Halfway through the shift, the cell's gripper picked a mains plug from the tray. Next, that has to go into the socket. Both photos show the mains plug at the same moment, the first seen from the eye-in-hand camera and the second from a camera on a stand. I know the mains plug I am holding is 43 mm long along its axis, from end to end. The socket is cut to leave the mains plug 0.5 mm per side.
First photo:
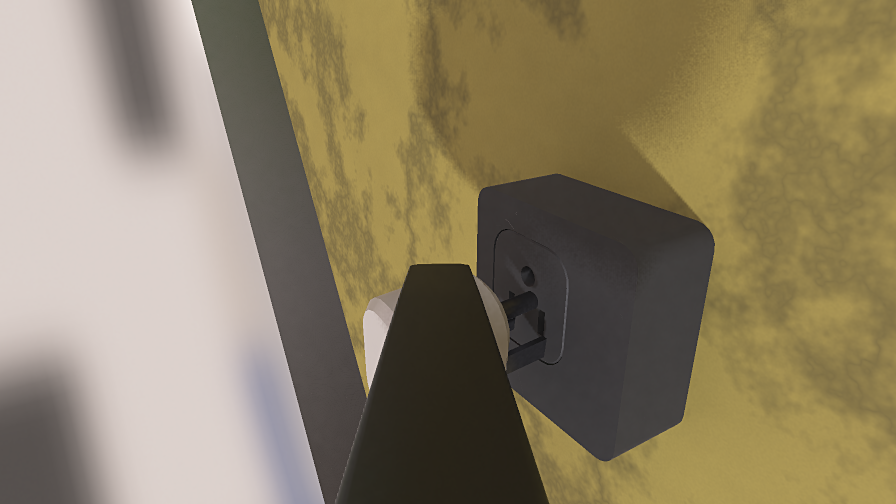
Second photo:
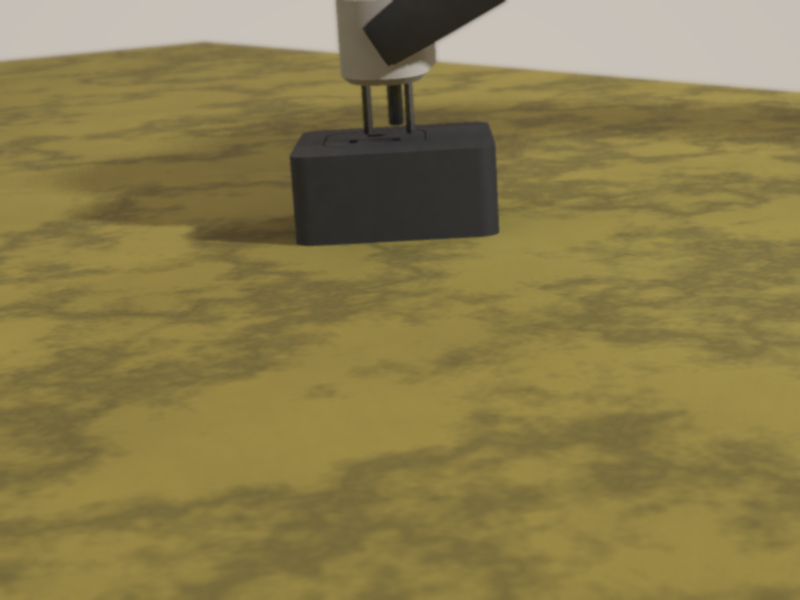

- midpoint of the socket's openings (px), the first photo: (526, 296)
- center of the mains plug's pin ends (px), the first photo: (531, 316)
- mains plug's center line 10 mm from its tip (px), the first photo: (500, 330)
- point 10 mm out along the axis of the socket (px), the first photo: (496, 305)
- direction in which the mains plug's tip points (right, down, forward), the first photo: [0.84, -0.28, 0.46]
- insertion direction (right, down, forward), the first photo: [0.85, -0.21, 0.49]
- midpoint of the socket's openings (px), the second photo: (374, 138)
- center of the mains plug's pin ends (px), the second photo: (392, 128)
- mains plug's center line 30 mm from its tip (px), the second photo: (386, 27)
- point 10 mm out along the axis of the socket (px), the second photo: (372, 105)
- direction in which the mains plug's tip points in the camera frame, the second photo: [0.06, 0.95, 0.31]
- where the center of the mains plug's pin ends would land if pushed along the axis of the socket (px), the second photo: (393, 138)
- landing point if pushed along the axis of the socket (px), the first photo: (539, 314)
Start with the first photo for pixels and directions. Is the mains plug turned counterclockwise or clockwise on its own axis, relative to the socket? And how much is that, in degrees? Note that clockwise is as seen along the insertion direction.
clockwise, 10°
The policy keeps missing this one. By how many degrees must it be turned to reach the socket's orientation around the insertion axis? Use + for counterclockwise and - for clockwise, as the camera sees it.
10°
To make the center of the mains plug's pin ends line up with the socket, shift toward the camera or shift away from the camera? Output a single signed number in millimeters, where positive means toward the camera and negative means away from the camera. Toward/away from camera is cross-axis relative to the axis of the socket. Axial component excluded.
-3.0
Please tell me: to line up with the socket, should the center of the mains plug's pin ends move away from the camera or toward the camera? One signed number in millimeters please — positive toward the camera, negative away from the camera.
-3.0
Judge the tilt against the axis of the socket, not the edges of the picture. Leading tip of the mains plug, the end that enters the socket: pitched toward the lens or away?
Toward the lens
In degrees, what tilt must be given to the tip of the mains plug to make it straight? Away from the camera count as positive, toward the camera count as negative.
+2°
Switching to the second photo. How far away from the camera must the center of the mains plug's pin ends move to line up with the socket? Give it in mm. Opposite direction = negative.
3.0
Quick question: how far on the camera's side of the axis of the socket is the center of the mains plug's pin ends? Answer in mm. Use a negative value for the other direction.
3.0
